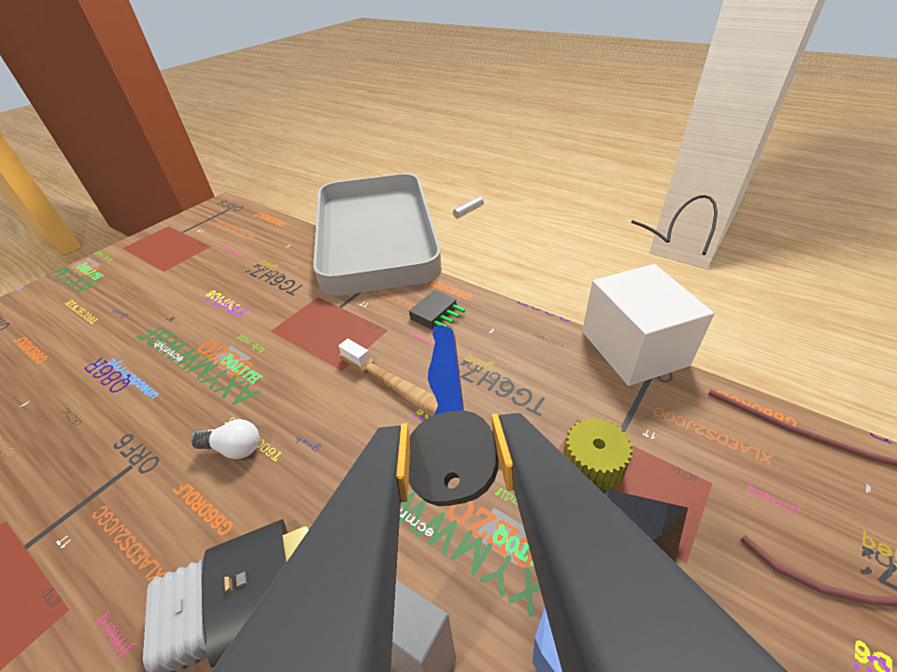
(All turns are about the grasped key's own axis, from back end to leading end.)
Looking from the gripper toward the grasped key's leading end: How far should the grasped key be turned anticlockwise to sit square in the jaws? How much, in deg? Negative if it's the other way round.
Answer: -13
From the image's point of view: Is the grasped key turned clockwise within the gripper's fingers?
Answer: No
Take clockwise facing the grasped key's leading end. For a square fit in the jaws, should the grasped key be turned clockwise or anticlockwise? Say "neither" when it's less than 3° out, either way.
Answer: Anticlockwise
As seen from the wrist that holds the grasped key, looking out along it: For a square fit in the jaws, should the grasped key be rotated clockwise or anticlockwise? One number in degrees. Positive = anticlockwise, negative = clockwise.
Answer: -13
